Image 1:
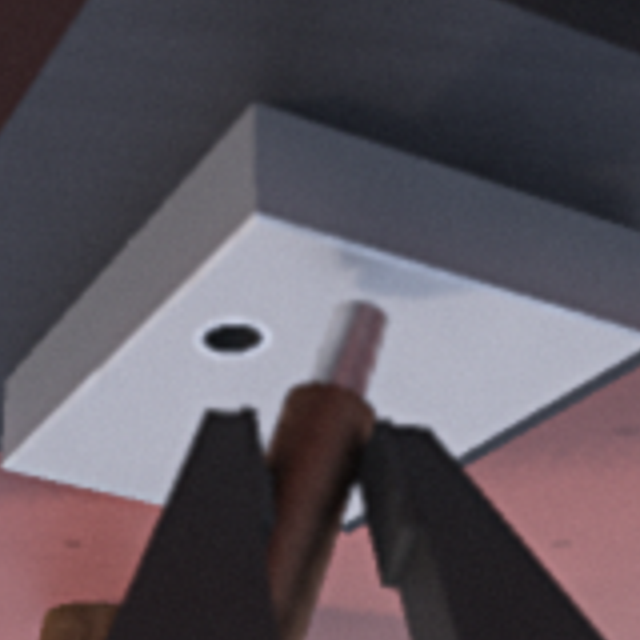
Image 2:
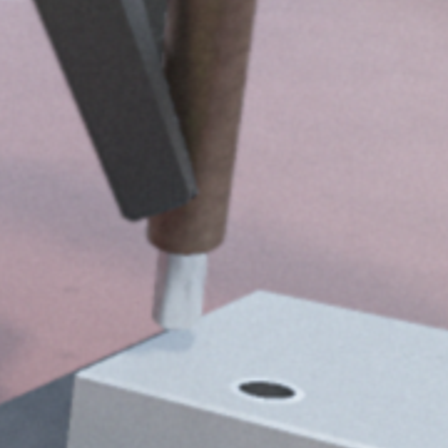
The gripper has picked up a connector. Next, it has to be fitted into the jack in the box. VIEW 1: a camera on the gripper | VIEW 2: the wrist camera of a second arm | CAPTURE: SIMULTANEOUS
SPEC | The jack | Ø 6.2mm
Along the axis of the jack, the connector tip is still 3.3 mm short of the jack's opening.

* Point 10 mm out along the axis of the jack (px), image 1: [232, 425]
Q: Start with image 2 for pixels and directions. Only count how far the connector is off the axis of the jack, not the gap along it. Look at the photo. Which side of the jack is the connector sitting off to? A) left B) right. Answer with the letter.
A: A
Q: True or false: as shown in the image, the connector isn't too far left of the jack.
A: False
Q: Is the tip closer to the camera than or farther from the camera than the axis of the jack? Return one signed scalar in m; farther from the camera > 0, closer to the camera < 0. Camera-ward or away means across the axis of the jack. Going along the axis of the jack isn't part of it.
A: 0.0107
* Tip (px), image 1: [363, 312]
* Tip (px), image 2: [175, 322]
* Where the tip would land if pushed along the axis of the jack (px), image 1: [362, 281]
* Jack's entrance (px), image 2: [266, 390]
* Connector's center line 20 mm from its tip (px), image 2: [194, 156]
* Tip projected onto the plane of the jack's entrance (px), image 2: [171, 350]
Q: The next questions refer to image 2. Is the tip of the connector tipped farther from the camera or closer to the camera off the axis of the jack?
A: Farther
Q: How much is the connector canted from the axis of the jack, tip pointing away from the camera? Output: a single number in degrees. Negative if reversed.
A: 18
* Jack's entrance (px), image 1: [232, 338]
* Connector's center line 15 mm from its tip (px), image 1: [318, 444]
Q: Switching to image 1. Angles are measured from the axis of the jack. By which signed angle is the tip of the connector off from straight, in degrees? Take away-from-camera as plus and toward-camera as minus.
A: +4°
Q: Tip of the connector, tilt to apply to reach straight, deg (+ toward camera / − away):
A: 4°
